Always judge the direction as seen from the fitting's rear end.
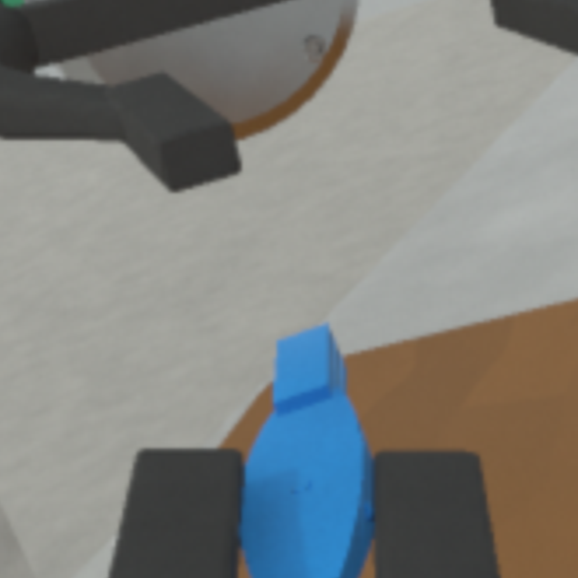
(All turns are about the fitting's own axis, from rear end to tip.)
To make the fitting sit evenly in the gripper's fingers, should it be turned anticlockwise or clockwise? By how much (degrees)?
22 degrees clockwise
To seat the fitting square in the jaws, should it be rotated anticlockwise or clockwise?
clockwise
